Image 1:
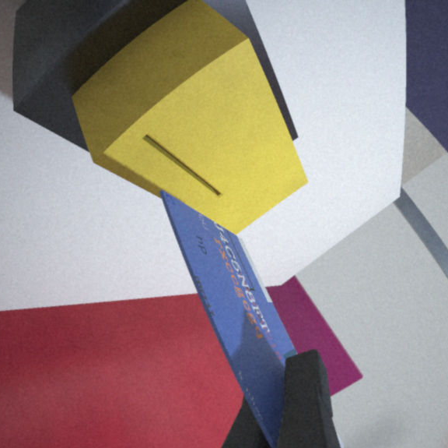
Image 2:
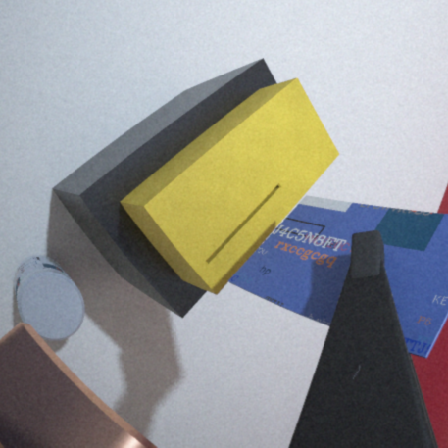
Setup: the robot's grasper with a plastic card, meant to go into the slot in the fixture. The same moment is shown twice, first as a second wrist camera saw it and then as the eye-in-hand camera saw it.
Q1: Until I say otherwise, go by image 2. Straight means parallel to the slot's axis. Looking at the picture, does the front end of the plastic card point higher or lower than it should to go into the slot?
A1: higher
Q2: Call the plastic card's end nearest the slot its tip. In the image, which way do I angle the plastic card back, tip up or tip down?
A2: Tip down
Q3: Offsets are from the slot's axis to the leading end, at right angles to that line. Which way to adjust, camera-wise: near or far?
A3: Far.
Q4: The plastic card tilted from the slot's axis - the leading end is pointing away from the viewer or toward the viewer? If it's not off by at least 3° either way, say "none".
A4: Toward
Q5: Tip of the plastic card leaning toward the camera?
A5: Yes
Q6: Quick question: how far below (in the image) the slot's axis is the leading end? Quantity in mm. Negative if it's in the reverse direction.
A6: 5.0
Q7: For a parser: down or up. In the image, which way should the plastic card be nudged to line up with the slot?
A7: up
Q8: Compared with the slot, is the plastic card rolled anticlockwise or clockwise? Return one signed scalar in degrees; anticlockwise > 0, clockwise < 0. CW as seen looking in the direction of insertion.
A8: 0
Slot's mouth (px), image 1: [189, 172]
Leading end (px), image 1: [210, 220]
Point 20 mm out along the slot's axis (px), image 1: [216, 215]
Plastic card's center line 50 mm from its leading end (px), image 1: [281, 375]
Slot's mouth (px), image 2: [245, 222]
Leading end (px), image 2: [269, 236]
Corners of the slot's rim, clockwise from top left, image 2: [278, 185], [279, 188], [209, 263], [207, 260]
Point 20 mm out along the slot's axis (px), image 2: [271, 225]
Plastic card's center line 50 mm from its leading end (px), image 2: [365, 262]
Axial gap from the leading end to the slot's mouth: 22.8 mm
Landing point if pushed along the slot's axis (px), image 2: [240, 232]
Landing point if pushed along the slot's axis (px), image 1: [179, 168]
